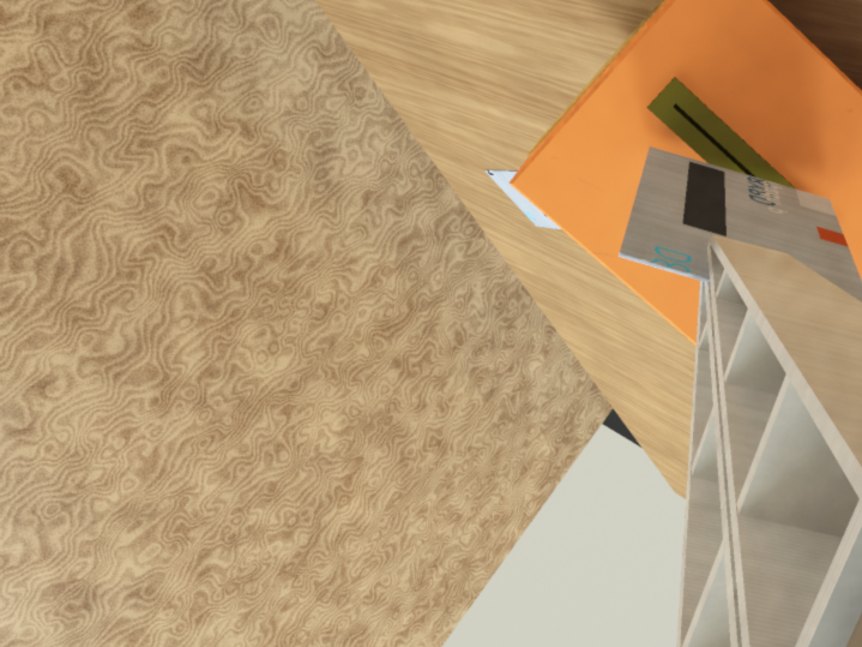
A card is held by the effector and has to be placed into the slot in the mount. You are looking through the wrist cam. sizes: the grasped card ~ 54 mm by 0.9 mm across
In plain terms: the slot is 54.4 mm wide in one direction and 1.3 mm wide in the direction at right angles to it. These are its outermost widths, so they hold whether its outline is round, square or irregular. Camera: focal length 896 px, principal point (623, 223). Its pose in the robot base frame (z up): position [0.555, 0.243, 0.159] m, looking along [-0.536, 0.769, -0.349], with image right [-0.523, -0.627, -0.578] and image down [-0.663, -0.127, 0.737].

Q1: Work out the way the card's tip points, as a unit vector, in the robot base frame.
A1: [-0.34, 0.70, -0.63]
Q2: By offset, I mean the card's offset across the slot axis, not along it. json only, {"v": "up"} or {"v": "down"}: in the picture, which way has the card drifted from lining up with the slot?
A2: {"v": "down"}
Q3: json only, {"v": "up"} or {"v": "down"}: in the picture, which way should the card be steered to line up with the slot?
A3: {"v": "up"}
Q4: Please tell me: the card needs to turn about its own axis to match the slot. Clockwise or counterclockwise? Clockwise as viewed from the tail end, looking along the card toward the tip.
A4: Clockwise
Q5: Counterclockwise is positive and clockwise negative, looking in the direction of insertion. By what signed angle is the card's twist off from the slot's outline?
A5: +26°
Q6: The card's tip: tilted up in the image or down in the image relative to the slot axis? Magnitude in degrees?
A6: Up, 2°
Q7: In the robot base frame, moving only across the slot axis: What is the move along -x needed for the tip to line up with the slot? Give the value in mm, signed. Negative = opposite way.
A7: -0.5
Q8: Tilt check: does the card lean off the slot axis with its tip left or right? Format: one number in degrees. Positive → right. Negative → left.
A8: 2
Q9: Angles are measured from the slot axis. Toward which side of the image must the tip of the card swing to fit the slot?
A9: Left
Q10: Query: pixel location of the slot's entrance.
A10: (743, 168)
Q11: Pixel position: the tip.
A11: (739, 173)
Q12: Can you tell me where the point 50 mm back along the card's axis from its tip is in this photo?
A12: (744, 232)
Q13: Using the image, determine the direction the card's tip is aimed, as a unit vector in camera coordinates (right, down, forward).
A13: [0.10, -0.33, 0.94]
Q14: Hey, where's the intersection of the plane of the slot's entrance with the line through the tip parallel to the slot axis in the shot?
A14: (738, 173)
